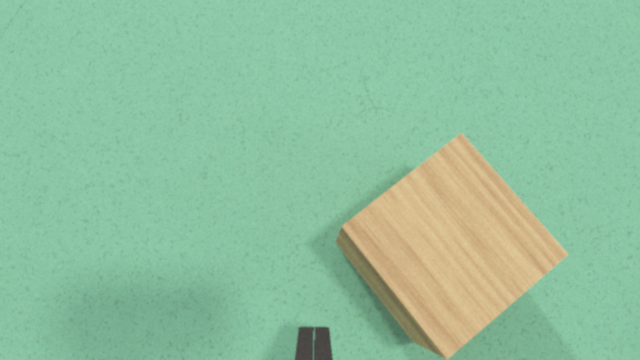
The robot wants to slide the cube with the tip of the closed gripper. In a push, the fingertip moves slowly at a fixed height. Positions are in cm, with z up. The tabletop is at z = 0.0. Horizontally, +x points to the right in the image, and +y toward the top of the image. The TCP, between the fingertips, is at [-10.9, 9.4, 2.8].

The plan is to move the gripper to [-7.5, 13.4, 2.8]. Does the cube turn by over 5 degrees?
Yes
